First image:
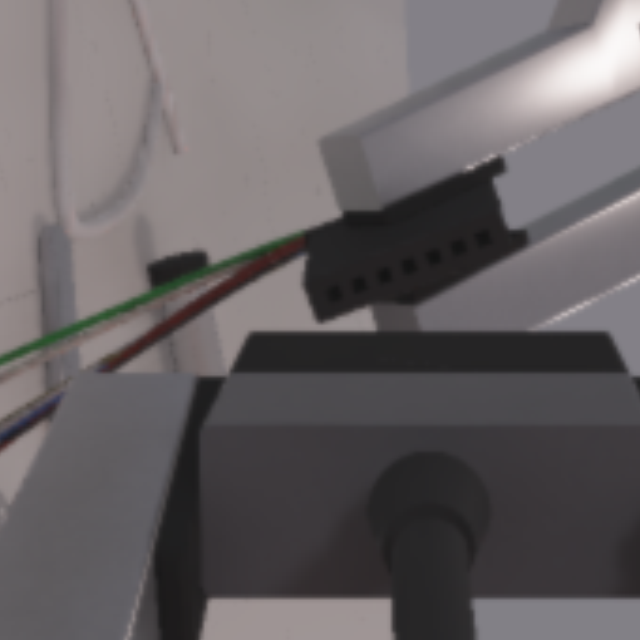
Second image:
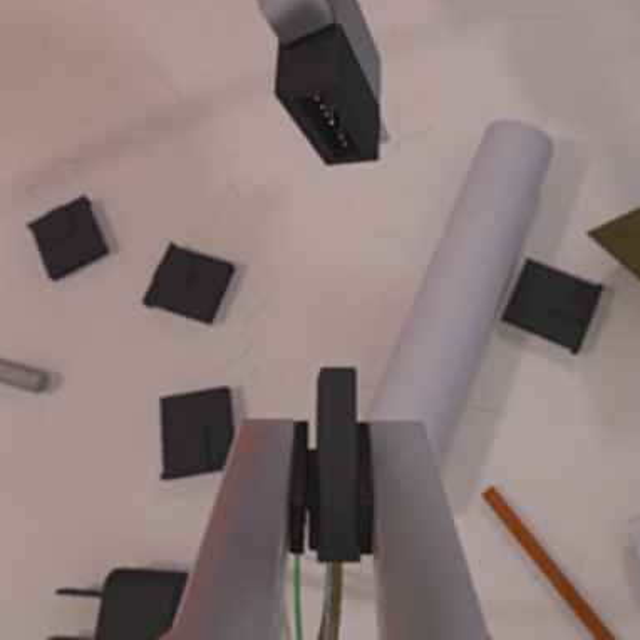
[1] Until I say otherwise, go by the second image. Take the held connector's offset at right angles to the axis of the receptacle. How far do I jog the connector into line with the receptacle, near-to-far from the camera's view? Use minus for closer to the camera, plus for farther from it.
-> -1.7 mm

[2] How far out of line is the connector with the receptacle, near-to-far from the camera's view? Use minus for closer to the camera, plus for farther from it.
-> +1.7 mm

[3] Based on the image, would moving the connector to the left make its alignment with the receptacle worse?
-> No

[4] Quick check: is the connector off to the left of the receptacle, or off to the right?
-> It's off to the right.

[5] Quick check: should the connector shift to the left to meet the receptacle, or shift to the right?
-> It should shift to the left.

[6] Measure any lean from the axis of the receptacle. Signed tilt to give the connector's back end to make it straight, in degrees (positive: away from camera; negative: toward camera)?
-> -2°

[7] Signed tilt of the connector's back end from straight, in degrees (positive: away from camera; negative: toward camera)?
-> +2°

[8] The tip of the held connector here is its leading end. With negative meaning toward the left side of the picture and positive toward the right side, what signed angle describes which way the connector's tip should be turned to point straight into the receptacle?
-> +2°
